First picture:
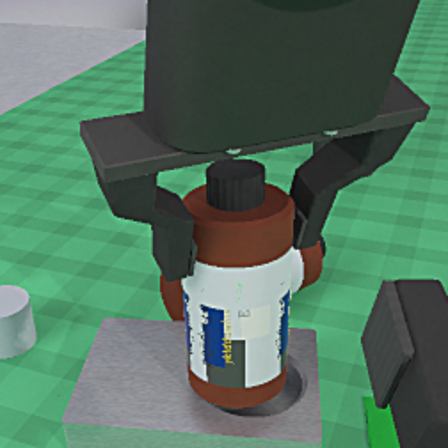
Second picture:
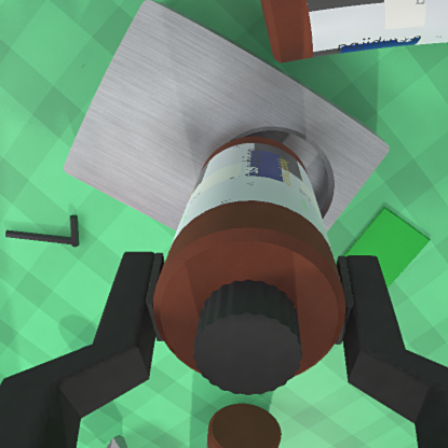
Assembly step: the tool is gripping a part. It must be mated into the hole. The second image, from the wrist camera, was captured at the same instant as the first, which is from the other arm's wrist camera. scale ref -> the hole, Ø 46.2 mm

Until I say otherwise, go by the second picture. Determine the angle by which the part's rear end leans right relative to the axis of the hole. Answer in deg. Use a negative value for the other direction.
0

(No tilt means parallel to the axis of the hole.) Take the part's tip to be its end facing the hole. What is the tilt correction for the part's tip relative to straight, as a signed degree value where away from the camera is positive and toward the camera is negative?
-2°

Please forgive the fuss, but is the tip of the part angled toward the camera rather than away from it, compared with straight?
No

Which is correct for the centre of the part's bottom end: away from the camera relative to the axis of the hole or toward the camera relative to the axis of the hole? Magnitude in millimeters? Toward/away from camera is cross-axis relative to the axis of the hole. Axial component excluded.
toward, 0.7 mm

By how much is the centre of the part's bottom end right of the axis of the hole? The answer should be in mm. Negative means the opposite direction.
-6.9

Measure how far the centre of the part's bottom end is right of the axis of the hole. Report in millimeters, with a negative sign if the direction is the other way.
-6.9
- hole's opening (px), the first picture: (250, 378)
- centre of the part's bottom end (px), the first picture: (237, 378)
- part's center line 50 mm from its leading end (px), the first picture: (236, 282)
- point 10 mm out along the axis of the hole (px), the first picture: (251, 360)
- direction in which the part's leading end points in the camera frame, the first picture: [0.06, 0.84, 0.55]
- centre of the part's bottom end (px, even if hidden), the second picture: (253, 189)
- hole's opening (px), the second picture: (271, 188)
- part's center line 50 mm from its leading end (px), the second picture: (251, 247)
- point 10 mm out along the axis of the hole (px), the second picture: (272, 197)
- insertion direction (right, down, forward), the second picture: [0.00, -0.53, 0.85]
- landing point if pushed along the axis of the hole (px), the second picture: (253, 187)
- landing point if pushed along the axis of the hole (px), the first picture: (236, 381)
